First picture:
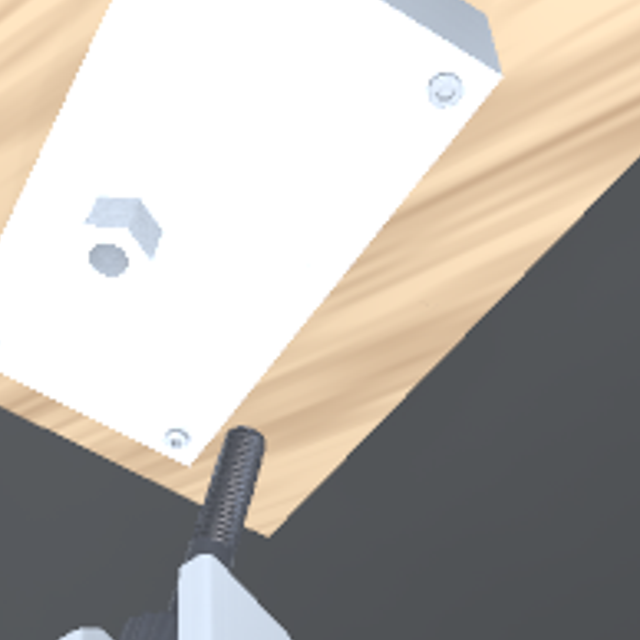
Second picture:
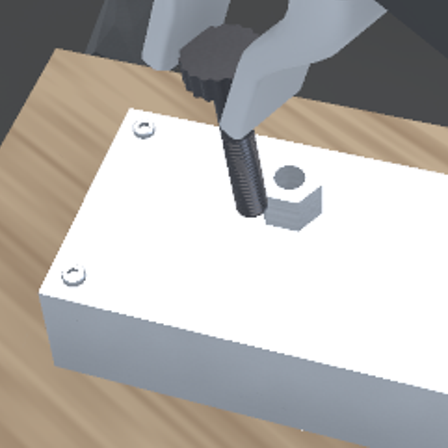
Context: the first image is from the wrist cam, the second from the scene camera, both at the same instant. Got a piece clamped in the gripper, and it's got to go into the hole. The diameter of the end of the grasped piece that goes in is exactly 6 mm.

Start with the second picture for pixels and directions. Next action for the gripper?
Swing the piece's rear end 6 deg to the right and 5 deg toward the viewer, pivoting on its tip. Shift the piece 7.3 mm to the right and 26.8 mm away from the viewer. Then push it straight in.
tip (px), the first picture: x=246, y=439
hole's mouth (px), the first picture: x=108, y=260
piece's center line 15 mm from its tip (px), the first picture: x=219, y=526
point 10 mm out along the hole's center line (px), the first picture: x=92, y=296
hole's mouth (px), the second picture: x=289, y=177
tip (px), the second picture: x=252, y=206
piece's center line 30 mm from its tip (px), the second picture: x=227, y=82
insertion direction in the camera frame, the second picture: [0.04, 0.72, 0.69]
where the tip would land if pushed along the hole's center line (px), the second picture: x=256, y=286
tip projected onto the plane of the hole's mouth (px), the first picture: x=264, y=335

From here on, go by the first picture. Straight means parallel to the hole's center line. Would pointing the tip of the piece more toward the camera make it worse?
Yes

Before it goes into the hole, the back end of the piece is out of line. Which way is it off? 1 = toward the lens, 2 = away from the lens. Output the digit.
2
